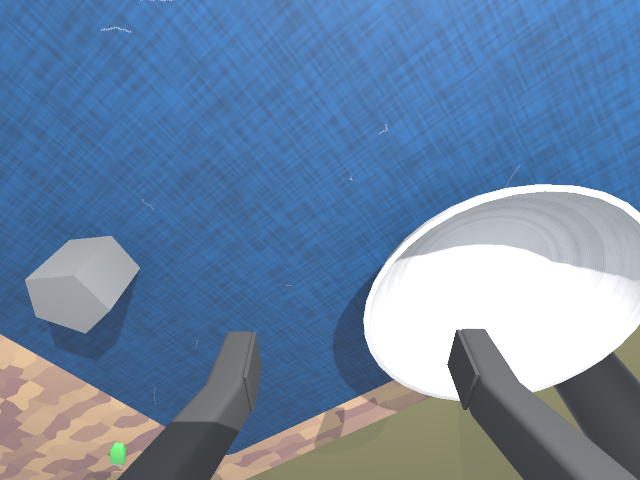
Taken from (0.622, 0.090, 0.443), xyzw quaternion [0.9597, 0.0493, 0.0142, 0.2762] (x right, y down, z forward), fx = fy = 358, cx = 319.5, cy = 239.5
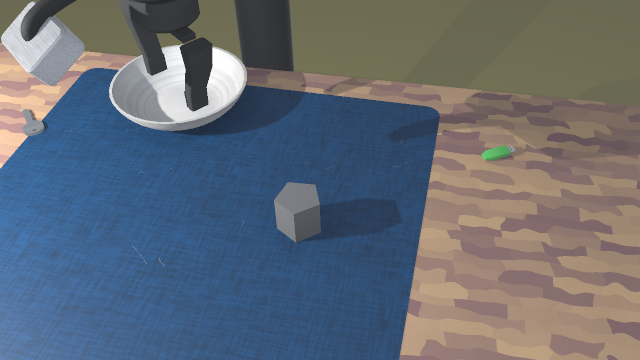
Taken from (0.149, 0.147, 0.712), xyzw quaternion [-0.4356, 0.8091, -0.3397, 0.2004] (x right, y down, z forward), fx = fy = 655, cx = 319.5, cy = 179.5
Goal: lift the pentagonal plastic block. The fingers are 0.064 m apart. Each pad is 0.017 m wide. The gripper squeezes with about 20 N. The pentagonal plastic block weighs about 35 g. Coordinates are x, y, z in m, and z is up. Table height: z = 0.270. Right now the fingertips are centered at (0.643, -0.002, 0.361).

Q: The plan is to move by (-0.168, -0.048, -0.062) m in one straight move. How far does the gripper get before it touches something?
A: About 0.165 m
